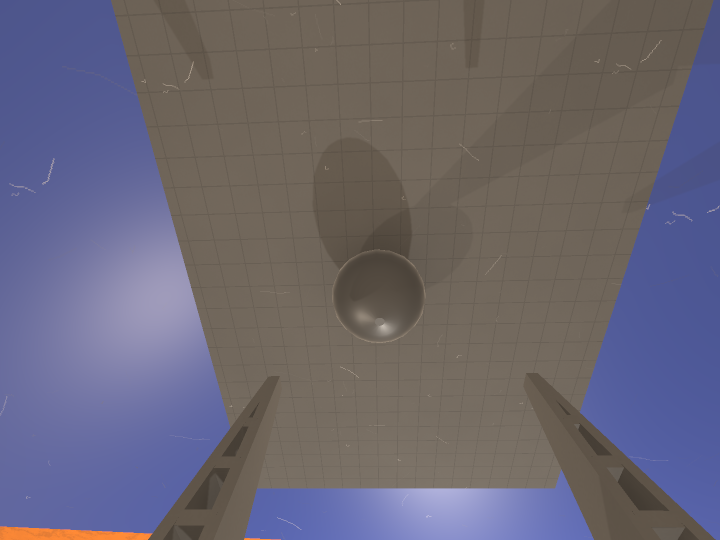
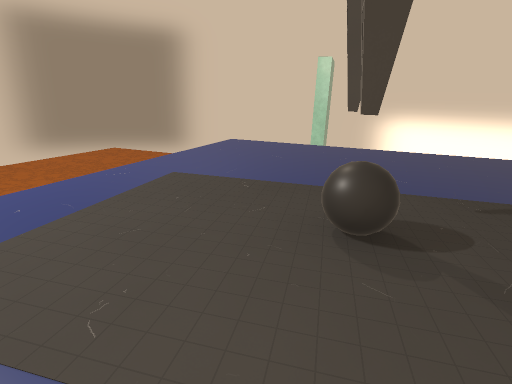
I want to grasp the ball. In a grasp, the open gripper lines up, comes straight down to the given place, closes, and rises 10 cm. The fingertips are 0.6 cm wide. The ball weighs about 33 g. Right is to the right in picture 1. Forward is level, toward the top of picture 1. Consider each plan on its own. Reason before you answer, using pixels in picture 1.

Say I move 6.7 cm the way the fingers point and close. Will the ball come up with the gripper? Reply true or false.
Open fingertips: (308, 296) and (475, 293)
Their height above the table: 0.9 cm
Way in: clear.
The fingers overlap it by 3.8 cm from their tips.
Width at the pads: 4.5 cm
Once gripped, the pads press on it about 10° from head-on.
Weight: about 33 g
Center of mass: (378, 295), 0.8 cm horizontally from the middle of where it's gripped
The pads can hold that.
Answer: true

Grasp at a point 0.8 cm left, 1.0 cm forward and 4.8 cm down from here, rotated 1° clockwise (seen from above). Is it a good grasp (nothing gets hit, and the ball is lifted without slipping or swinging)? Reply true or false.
Open fingertips: (284, 295) and (472, 295)
Their height above the table: 2.8 cm
Way in: clear.
The fingers overlap it by 1.9 cm from their tips.
Width at the pads: 4.5 cm
Once gripped, the pads press on it about 10° from head-on.
Weight: about 33 g
Center of mass: (378, 295), 0.2 cm horizontally from the middle of where it's gripped
The pads can hold that.
Answer: true
